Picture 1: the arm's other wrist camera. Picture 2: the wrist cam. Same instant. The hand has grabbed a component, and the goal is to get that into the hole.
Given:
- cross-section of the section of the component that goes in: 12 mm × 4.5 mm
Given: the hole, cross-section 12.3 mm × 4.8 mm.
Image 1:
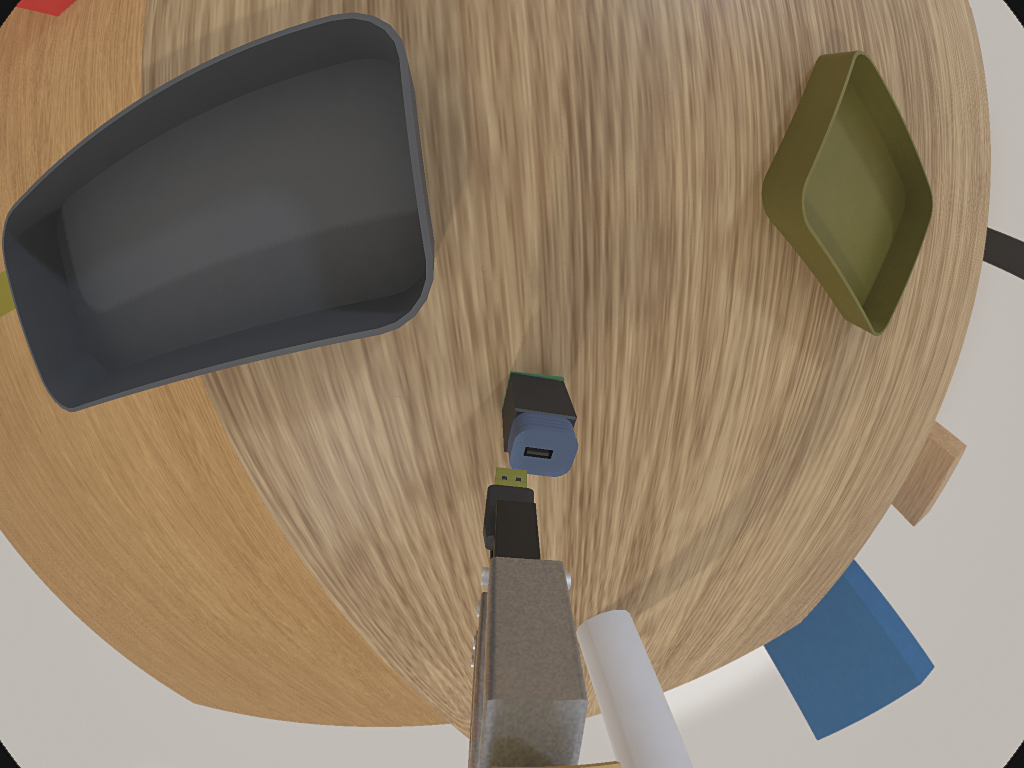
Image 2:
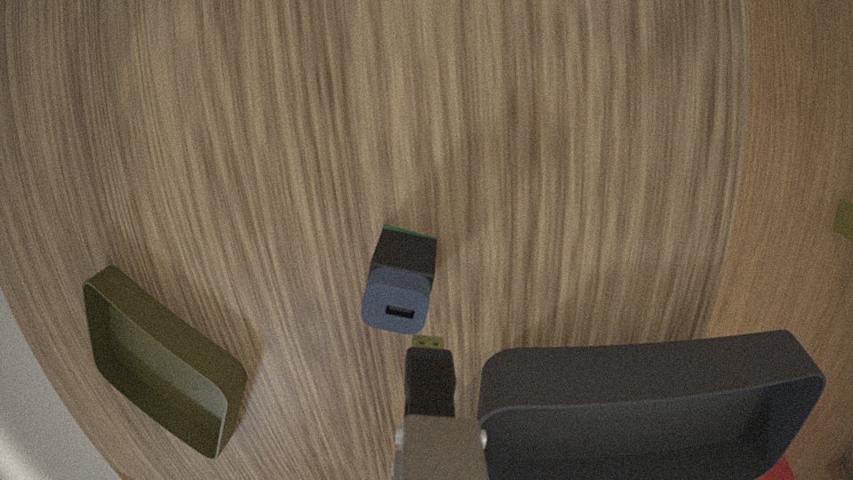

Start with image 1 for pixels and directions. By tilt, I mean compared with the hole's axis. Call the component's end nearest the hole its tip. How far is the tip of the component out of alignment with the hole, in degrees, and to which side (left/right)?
5 degrees, right
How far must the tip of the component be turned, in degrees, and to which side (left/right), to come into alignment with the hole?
5 degrees, left
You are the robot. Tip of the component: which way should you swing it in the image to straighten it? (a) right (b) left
b
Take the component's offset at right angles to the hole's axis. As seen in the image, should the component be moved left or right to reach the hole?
Right
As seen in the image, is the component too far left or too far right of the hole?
Too far left
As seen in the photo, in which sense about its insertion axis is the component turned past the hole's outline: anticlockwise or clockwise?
anticlockwise
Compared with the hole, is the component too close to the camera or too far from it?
Too close
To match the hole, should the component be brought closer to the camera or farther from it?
Farther
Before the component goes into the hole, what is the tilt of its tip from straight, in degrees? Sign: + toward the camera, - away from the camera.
+4°
